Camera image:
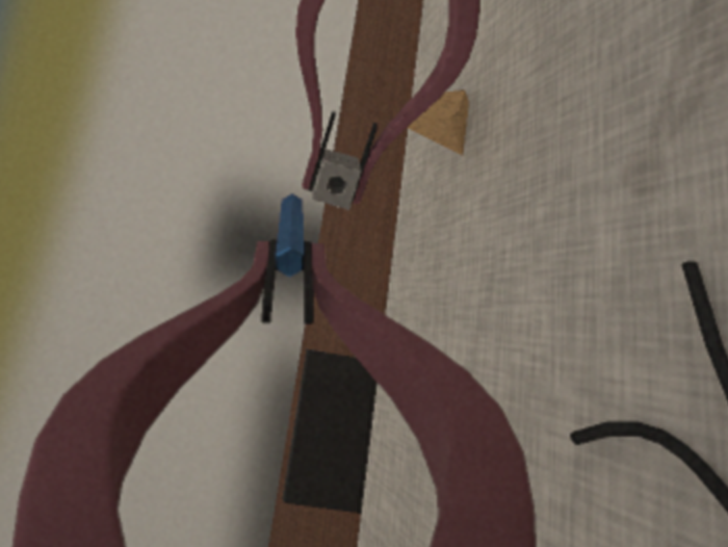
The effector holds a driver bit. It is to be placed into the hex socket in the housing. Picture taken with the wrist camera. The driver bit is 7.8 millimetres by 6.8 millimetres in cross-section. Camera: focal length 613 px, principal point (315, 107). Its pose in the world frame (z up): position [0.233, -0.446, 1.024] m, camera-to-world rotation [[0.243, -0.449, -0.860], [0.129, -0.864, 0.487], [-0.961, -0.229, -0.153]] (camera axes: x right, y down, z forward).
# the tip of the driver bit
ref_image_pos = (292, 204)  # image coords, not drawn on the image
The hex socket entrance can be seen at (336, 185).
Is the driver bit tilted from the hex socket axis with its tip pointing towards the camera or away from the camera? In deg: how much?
2° away
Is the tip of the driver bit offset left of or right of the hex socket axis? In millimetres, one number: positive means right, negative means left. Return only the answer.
-16.2
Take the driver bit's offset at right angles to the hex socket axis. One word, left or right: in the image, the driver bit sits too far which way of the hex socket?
left
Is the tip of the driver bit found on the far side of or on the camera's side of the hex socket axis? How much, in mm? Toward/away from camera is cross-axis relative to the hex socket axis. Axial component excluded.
12.6 mm to the camera's side
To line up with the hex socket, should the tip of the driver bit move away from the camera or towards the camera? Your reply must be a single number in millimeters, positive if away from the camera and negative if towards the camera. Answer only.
12.6
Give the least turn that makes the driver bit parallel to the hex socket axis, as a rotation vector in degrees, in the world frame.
[-1, -1, -2]
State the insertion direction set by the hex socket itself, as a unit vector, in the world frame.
[-0.77, 0.62, -0.12]
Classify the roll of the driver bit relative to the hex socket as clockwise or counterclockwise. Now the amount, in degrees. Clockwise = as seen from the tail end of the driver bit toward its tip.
Hard to tell from this view: somewhere between 8° counterclockwise and 36° counterclockwise. A closer look or another angle would help.
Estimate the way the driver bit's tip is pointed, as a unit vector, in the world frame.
[-0.80, 0.60, -0.10]
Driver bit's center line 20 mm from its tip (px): (291, 225)
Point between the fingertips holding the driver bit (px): (290, 247)
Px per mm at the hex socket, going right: 2.4
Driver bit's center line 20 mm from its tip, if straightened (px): (289, 227)
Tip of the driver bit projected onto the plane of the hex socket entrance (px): (298, 156)
